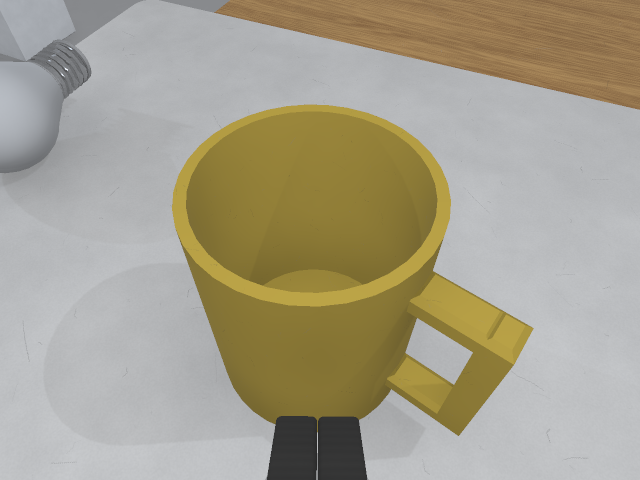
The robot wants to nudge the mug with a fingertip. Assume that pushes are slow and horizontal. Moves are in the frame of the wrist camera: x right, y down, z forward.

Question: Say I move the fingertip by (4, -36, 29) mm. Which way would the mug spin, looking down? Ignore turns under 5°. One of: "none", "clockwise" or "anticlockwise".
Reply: none

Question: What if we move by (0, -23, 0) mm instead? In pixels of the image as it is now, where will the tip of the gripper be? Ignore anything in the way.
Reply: (317, 341)

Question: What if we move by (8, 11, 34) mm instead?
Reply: (344, 424)
